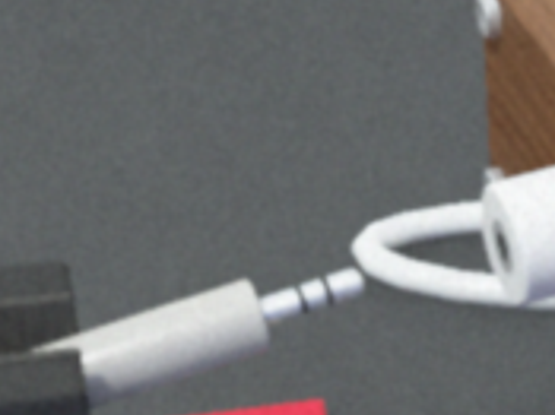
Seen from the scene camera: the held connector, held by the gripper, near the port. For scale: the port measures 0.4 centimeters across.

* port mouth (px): [502, 246]
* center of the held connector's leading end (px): [361, 280]
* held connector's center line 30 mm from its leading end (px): [138, 354]
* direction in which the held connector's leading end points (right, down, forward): [0.93, -0.34, 0.16]
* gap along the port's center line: 19 mm
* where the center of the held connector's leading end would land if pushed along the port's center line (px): [499, 243]
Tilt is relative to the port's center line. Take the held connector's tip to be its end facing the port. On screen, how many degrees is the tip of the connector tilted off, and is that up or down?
3°, up
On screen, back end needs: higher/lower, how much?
Higher, 3°
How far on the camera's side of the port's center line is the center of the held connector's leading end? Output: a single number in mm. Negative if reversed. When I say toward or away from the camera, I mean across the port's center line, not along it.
-1
